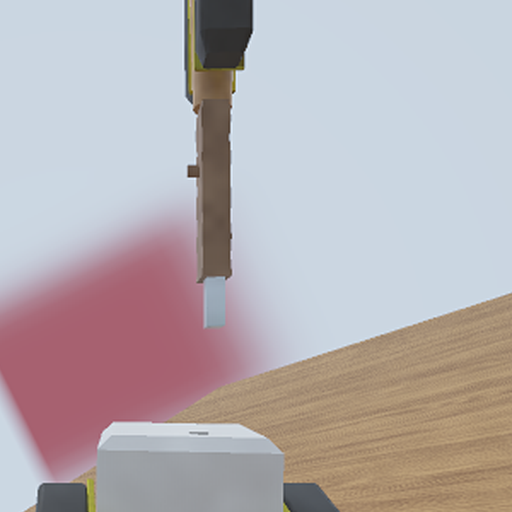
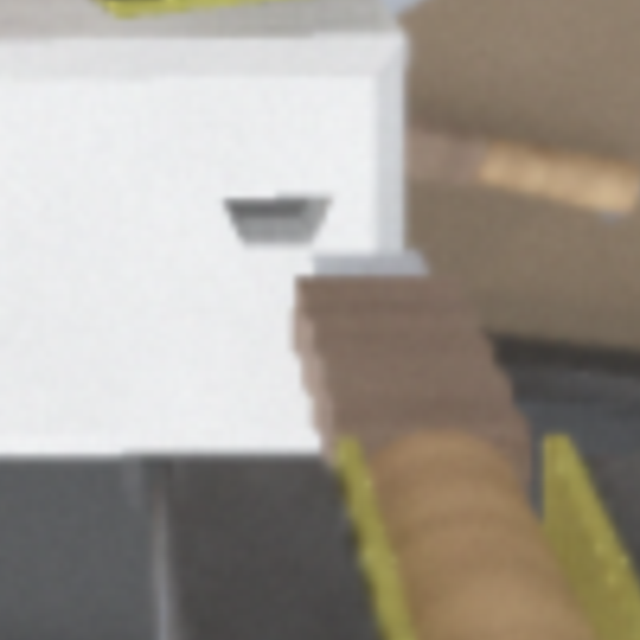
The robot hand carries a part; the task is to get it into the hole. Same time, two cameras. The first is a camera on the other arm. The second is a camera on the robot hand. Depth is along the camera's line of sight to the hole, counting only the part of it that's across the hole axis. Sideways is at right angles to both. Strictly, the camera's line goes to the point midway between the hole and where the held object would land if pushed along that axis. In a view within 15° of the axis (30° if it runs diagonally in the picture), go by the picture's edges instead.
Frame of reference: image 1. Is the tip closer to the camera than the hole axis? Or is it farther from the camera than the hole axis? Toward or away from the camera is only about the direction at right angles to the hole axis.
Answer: closer
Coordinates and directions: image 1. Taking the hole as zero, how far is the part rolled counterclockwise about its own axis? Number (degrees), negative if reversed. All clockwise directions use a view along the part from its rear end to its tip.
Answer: 0
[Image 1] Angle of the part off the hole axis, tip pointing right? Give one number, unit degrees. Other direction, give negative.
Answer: 1
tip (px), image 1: (213, 327)
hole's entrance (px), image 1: (200, 433)
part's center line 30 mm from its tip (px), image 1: (212, 100)
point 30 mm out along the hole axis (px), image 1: (203, 212)
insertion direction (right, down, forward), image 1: [-0.02, 1.00, 0.01]
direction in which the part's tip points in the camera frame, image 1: [0.01, 1.00, -0.01]
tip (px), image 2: (363, 272)
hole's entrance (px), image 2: (277, 222)
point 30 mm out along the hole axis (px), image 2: (339, 399)
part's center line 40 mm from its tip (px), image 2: (476, 602)
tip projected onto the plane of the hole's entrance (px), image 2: (331, 198)
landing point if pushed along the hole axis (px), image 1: (211, 435)
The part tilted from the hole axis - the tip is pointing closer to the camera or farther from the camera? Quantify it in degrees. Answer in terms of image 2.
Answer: closer, 1 degree
